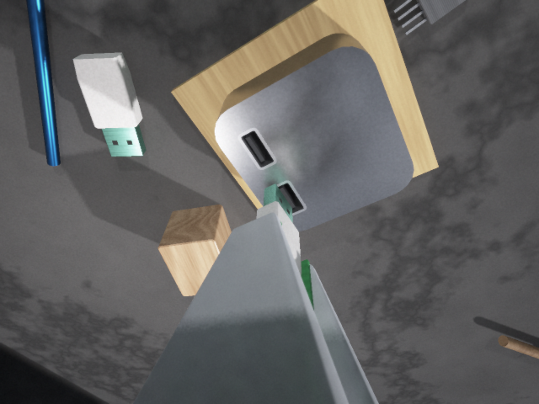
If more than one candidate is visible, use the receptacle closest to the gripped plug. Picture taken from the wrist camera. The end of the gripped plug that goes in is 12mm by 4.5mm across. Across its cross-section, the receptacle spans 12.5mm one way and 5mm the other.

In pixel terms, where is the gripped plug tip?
(278, 198)
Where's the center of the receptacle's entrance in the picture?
(289, 198)
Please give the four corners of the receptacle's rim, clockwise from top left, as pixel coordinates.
(274, 188), (287, 182), (304, 208), (291, 213)
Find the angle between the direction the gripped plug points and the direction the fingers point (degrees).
0 degrees
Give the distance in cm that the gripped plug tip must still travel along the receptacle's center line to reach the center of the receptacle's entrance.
0.1 cm
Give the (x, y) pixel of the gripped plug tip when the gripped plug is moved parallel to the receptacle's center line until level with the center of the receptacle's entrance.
(278, 196)
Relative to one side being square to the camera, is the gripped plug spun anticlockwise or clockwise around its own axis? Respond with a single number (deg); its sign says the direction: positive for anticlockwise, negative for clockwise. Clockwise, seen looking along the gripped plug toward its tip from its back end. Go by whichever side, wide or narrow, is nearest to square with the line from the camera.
29
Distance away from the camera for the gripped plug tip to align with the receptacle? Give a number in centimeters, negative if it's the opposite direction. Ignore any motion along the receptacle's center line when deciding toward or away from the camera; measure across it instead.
0.1
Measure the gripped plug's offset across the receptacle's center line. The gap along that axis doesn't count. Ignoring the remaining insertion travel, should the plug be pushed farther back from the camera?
Yes.
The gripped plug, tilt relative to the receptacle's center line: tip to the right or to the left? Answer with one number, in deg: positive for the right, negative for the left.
0
